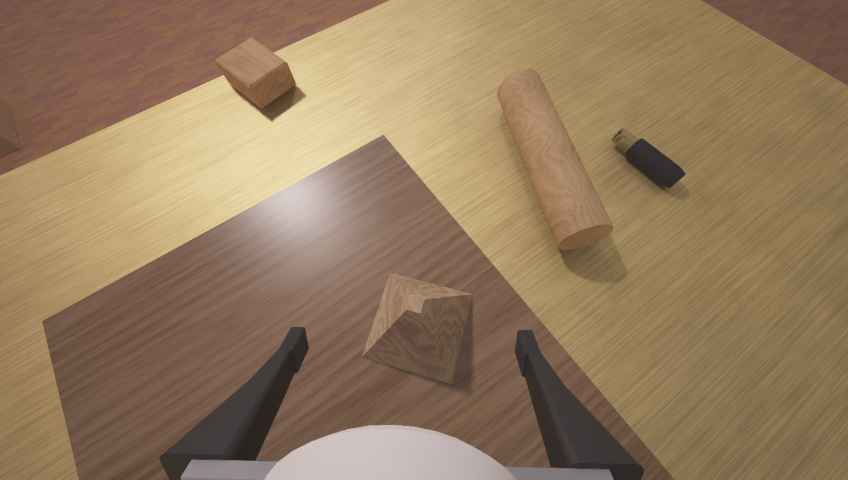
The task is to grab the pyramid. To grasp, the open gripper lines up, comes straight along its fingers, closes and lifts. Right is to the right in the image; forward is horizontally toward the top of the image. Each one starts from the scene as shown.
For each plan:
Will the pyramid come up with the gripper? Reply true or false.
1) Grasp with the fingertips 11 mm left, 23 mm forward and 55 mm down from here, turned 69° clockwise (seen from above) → false
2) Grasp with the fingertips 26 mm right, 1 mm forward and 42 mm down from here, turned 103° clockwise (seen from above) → false
